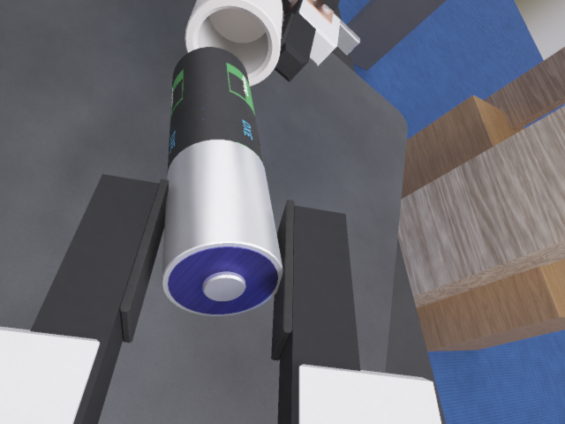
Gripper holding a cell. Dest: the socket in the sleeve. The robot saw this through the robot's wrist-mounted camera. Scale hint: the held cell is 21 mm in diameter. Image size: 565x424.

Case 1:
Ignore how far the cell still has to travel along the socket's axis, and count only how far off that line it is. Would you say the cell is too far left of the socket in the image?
Yes
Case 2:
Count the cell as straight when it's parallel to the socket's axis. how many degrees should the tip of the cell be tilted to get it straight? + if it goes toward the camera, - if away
+4°
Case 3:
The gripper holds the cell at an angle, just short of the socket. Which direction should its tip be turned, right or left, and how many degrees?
Right, 9 degrees
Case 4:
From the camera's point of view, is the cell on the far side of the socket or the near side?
The far side
